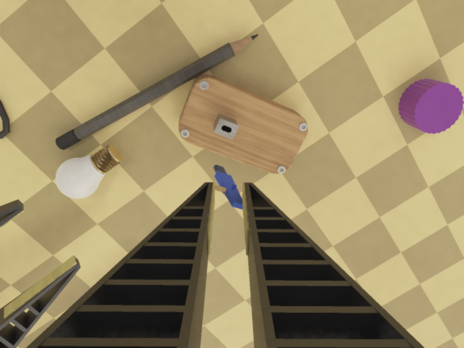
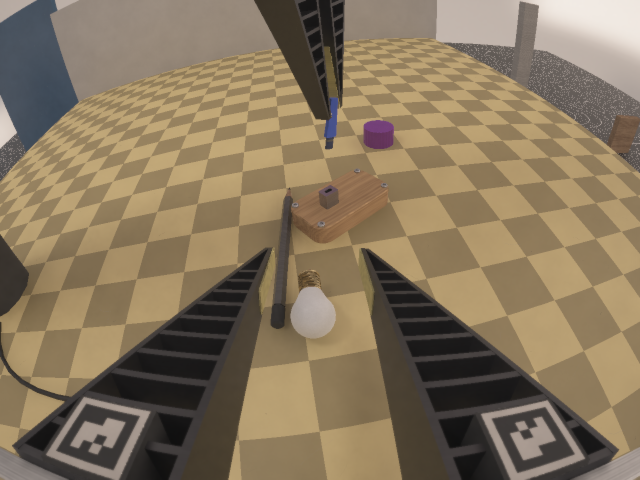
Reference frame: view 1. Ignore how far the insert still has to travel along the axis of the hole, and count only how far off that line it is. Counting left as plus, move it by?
-9 mm

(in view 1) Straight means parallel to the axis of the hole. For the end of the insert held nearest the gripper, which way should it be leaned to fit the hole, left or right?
left

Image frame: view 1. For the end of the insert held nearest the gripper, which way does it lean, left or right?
right

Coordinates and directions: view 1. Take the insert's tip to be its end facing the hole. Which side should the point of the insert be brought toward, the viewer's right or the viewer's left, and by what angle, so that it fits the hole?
The viewer's right, 8°

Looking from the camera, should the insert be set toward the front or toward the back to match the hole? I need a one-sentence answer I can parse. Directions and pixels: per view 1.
It should be set toward the front.

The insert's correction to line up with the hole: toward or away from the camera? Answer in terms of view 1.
Toward

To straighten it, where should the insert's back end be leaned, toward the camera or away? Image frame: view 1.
It should be leaned toward the camera.

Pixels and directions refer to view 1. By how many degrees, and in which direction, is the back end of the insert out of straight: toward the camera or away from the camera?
7°, away from the camera

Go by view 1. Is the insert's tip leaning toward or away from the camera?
It's leaning toward the camera.

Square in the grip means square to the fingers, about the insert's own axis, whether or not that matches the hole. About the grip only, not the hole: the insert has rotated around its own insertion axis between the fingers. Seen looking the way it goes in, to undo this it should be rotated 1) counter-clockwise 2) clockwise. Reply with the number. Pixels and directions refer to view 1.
1

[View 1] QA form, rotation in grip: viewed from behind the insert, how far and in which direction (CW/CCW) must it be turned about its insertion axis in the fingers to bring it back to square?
27° CCW

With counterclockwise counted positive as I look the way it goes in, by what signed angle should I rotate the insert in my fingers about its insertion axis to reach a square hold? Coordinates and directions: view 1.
27°
